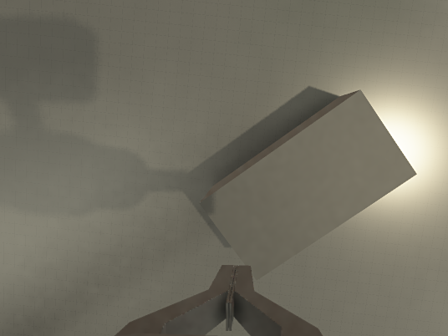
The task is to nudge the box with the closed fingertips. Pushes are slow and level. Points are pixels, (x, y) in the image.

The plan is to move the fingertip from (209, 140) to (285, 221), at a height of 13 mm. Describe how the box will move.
It slides, and turns counterclockwise by about 50° (seen from above).
